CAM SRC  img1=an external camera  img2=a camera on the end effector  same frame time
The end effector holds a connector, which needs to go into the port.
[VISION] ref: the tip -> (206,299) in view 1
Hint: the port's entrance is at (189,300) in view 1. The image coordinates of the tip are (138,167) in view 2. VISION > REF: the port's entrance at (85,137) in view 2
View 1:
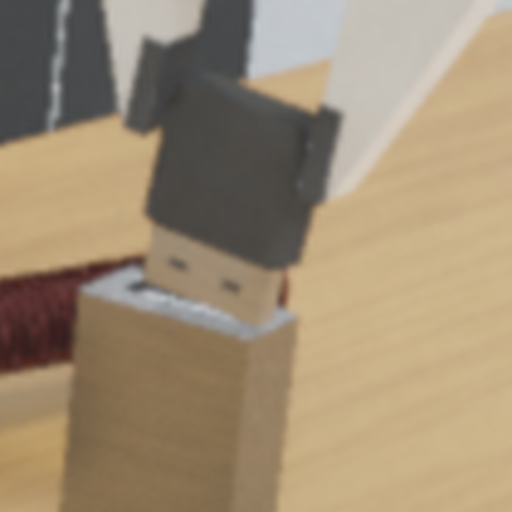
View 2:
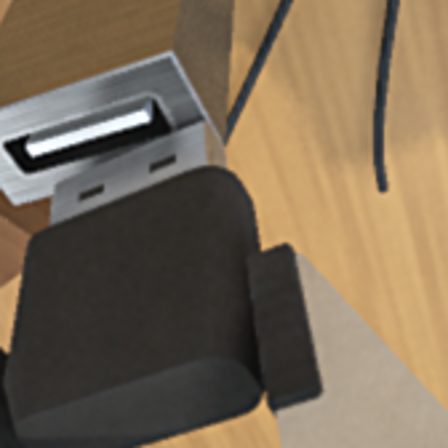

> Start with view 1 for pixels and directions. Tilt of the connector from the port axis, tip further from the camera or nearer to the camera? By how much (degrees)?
Further, 4 degrees
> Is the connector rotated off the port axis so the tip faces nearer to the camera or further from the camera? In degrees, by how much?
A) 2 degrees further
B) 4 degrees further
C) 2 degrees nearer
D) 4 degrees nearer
B
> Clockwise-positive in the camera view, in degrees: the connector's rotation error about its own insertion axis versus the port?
-2°
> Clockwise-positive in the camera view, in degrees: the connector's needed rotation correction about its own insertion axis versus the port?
2°
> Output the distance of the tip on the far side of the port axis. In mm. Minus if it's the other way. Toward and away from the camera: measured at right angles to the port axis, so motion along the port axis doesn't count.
-8
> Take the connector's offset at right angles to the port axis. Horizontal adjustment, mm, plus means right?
-3 mm
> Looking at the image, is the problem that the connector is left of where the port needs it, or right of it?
It's right of it.
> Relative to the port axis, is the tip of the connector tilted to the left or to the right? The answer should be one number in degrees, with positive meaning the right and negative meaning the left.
-7
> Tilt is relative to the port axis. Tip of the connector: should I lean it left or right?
Right.
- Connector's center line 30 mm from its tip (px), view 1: (243,143)
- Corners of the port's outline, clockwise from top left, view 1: (119,288), (140,279), (259,313), (239,322)
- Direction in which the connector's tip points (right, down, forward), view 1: [-0.16, 0.89, 0.42]
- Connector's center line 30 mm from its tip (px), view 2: (137,346)
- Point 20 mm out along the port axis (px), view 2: (55,244)
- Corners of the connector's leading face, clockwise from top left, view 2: (52,183), (207,118), (227,151), (75,212)
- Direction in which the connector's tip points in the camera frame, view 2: [0.00, -0.56, 0.83]
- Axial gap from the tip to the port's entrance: 3 mm
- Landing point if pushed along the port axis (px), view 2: (141,152)
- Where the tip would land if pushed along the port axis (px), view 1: (204,316)
